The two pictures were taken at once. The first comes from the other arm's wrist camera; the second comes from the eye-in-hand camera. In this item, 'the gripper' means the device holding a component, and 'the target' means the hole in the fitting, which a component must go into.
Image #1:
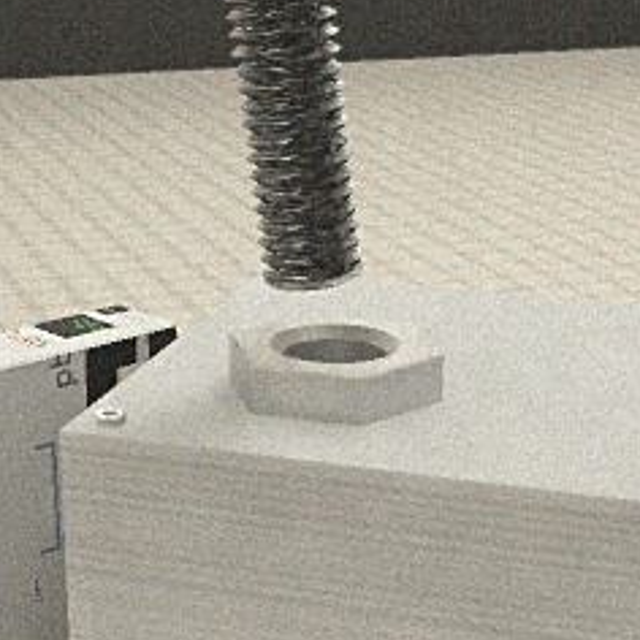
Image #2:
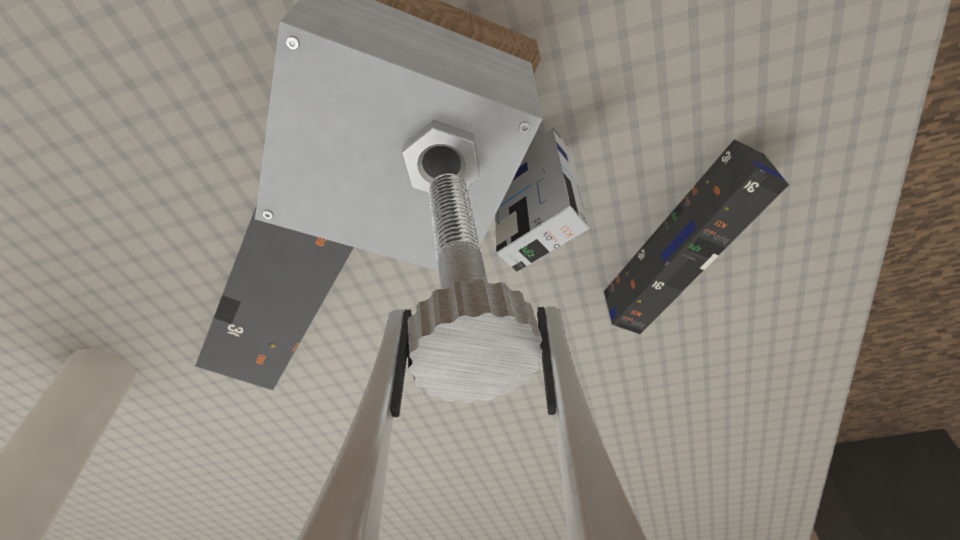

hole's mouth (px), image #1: x=334, y=343
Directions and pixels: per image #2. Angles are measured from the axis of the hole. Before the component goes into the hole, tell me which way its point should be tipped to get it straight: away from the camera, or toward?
Toward
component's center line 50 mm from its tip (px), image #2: x=461, y=268
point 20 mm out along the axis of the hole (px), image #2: x=438, y=192
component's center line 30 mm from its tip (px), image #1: x=289, y=79
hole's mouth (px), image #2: x=441, y=165
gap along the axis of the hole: 8.9 mm
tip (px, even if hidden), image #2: x=448, y=189
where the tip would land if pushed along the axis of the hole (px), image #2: x=448, y=177
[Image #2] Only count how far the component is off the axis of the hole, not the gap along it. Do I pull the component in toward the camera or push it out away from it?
Pull it in toward the camera, 5.3 mm.
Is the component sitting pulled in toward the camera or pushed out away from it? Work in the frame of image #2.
Pushed out away from the camera, 5.3 mm.
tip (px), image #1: x=314, y=276
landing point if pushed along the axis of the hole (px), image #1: x=313, y=332
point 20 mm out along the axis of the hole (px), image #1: x=337, y=213
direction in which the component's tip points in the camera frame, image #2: [-0.14, -0.65, 0.75]
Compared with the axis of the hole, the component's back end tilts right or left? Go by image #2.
right
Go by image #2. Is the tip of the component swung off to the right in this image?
No.
